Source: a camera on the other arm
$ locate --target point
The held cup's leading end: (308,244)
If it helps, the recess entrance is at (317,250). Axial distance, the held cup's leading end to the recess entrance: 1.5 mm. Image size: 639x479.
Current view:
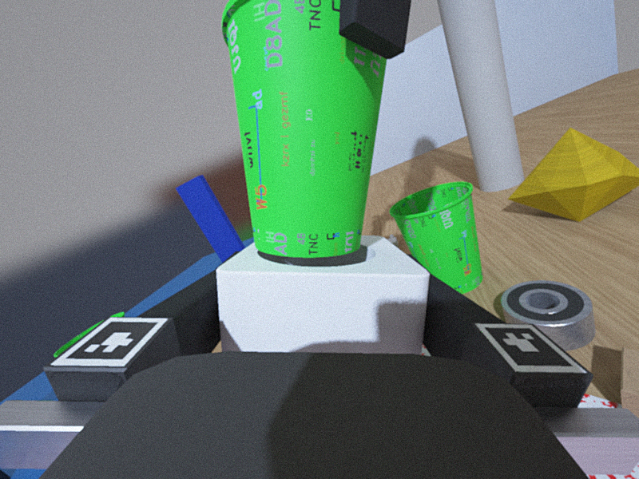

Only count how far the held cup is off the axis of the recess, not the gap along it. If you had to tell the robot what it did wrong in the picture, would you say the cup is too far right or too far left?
I'd say it's too far left.
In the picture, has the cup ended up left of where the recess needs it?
Yes
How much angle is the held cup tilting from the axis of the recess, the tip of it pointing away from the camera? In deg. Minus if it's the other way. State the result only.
0
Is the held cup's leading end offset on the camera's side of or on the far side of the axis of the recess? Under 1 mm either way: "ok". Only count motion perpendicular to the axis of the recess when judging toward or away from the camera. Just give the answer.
Far side
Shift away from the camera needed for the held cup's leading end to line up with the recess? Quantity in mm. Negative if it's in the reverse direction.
-6
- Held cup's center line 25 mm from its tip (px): (308,189)
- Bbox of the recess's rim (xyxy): [257, 239, 375, 267]
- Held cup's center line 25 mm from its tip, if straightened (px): (308,189)
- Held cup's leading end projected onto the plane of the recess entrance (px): (308,247)
